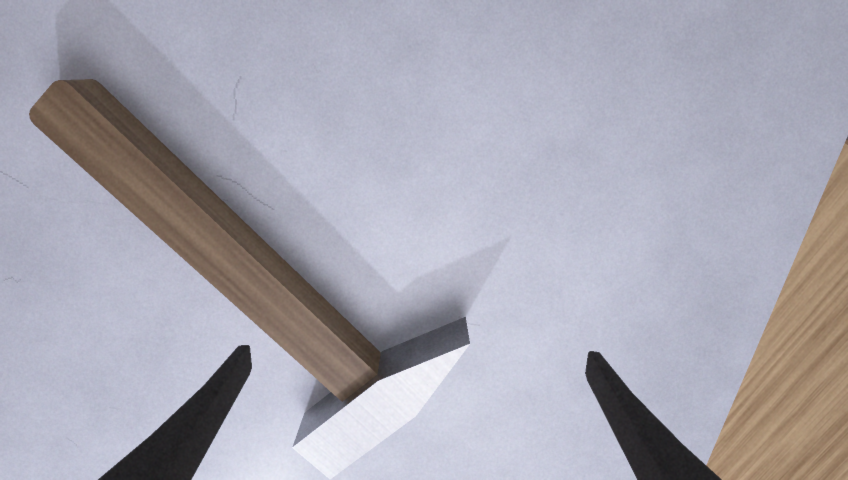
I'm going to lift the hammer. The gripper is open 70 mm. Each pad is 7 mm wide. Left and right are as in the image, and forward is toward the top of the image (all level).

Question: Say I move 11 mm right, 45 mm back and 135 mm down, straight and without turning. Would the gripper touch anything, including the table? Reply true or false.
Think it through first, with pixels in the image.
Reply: Path of the gripper's tip: (419, 360) to (445, 289)
Height above the table: 111 mm to -23 mm
After 118 mm, a finger hits the table at (526, 291).
Answer: true
